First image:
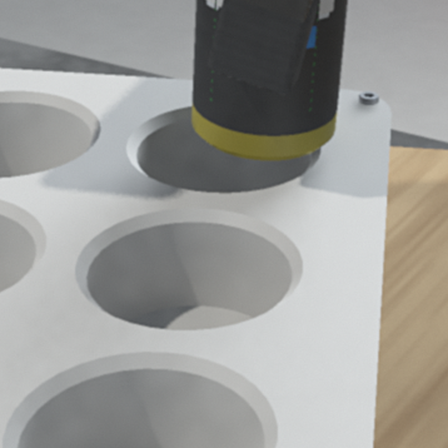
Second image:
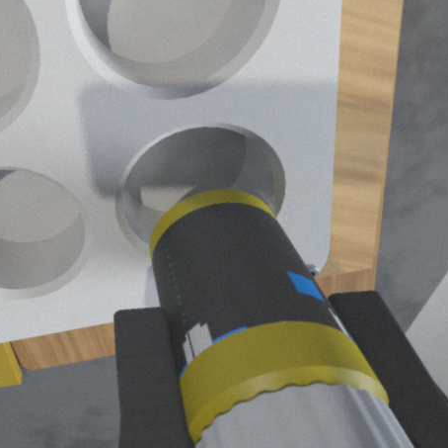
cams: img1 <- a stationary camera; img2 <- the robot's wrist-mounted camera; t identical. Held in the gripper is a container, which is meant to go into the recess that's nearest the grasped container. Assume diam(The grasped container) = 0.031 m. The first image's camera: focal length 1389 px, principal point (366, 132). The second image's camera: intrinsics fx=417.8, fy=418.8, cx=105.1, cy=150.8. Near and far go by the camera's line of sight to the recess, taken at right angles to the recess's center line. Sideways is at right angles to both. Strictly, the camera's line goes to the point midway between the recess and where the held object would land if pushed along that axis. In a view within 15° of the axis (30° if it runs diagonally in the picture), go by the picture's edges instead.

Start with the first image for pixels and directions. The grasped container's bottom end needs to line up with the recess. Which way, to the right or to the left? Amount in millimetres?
left, 8 mm
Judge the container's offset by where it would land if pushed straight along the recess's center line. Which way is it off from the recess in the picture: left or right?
Right
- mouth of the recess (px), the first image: (224, 145)
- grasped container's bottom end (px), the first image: (263, 130)
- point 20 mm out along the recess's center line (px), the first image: (224, 61)
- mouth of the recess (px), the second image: (200, 201)
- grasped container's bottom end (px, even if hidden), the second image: (210, 236)
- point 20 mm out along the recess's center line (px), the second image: (224, 256)
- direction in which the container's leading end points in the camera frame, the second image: [-0.05, -0.50, 0.87]
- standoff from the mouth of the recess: 4 mm
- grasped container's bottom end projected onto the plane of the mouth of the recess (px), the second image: (206, 226)
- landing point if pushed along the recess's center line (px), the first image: (263, 146)
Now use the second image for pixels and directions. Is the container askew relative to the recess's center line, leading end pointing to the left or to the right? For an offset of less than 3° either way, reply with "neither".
neither
